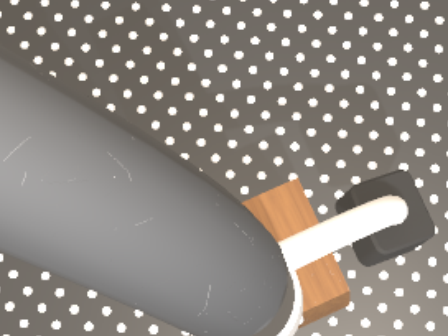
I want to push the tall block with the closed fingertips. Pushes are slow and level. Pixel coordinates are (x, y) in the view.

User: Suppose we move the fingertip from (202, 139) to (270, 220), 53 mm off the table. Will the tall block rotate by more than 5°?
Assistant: No
